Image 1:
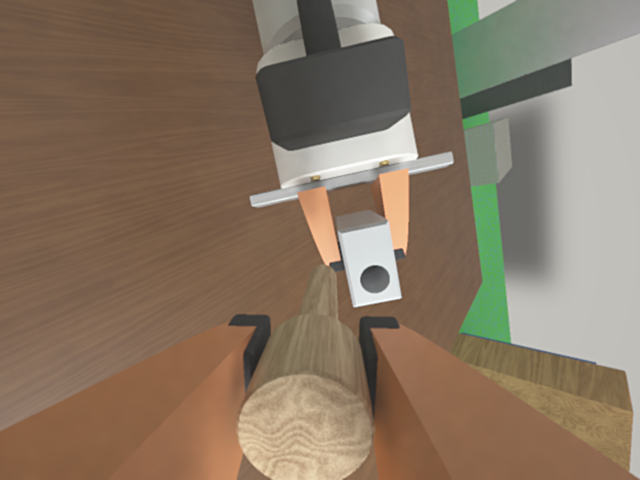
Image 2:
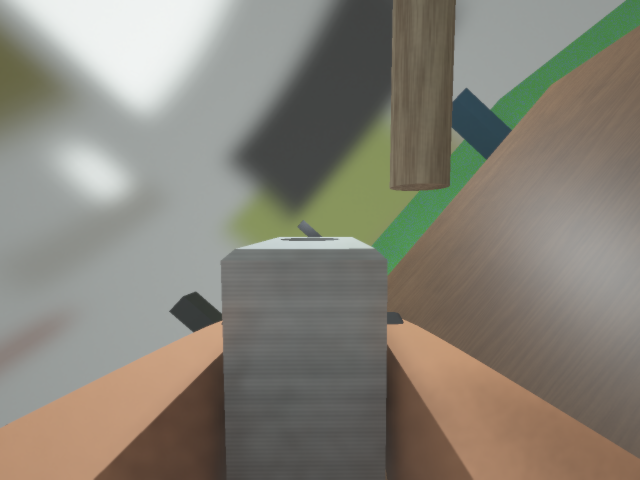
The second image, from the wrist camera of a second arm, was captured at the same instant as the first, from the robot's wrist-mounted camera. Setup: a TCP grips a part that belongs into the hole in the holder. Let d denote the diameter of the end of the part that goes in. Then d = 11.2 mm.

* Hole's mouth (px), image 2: (310, 239)
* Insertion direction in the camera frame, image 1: [0.01, -0.19, 0.98]
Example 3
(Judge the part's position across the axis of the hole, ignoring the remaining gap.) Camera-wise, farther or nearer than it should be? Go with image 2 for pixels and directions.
Nearer
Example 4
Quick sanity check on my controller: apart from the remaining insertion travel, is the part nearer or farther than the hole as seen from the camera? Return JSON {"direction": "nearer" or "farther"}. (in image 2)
{"direction": "nearer"}
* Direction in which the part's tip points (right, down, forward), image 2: [0.00, 1.00, 0.07]
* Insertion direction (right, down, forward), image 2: [0.00, 1.00, 0.06]
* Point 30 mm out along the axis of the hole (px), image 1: (389, 309)
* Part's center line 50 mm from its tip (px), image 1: (314, 350)
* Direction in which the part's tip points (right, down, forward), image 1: [0.02, -0.19, 0.98]
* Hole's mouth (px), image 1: (375, 279)
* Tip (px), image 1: (322, 277)
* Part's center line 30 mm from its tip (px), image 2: (422, 28)
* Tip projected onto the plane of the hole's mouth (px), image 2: (417, 241)
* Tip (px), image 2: (418, 187)
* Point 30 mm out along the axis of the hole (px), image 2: (309, 109)
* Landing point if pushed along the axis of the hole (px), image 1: (323, 269)
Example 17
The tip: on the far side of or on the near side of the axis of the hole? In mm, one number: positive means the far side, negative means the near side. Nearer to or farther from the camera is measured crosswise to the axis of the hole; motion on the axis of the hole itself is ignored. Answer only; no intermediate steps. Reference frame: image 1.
-9.6
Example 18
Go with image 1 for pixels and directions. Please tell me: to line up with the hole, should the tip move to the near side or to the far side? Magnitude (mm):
Far side, 9.6 mm
